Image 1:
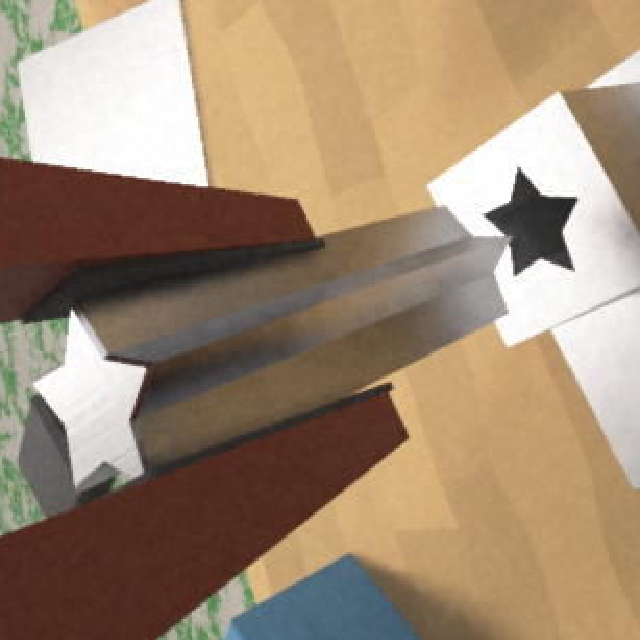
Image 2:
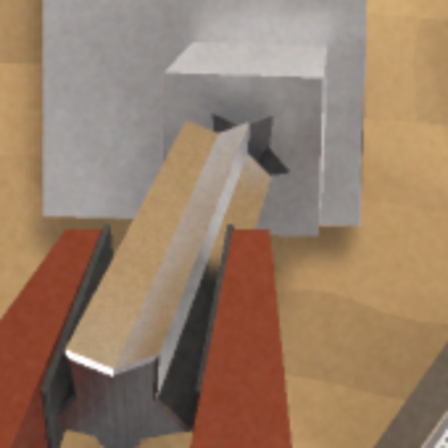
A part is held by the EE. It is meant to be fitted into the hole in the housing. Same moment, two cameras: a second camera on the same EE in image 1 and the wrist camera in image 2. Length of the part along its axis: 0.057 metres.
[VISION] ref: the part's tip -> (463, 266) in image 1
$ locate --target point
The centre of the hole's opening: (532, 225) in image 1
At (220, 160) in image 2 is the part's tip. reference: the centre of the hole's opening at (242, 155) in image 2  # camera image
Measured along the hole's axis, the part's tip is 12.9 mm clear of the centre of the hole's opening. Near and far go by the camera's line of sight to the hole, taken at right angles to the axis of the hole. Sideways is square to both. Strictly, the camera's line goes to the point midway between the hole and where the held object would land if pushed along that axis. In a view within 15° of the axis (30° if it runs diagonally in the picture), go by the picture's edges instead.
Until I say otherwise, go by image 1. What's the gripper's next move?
Swing the part's back end 11.3 deg farther from the camera, pivoting on its tip. Move the part 2 mm up in the image and 2 mm closer to the camera. Then push it straight in.
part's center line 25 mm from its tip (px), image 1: (346, 310)
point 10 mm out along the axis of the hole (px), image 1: (484, 238)
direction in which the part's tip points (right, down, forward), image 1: [0.63, -0.08, 0.77]
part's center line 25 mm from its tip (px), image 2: (184, 245)
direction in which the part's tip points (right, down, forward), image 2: [0.07, -0.31, 0.95]
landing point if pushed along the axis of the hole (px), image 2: (229, 139)
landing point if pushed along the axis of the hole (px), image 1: (525, 247)
